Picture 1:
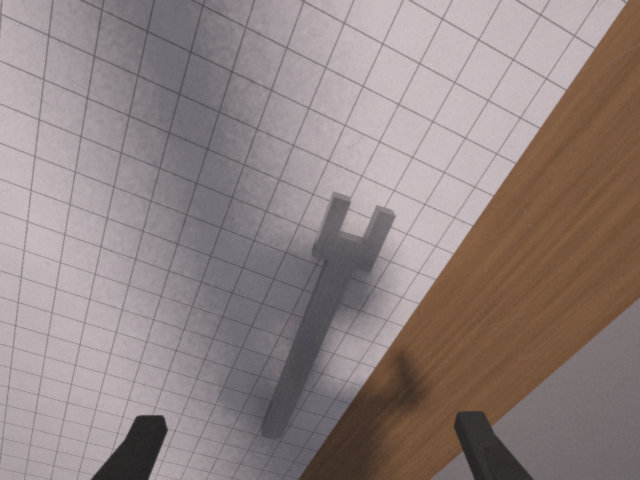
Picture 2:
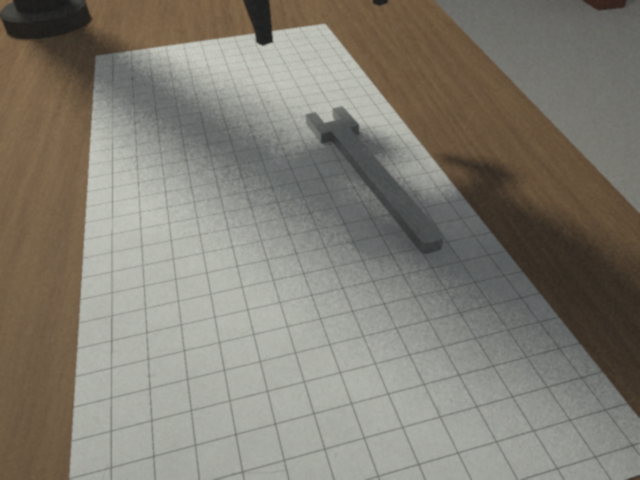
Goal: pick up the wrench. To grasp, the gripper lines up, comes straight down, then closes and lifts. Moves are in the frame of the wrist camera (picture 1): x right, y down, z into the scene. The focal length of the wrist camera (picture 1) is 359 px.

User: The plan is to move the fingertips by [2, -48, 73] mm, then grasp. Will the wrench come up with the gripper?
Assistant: Yes.
